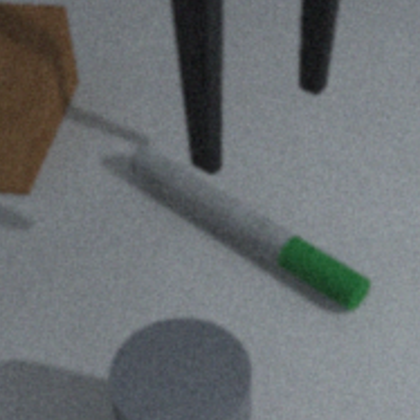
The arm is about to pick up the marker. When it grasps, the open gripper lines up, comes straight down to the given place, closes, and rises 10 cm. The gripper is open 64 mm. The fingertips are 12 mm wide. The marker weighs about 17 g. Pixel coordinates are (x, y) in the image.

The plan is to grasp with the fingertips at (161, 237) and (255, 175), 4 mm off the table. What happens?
It's held firmly, and lifts cleanly.
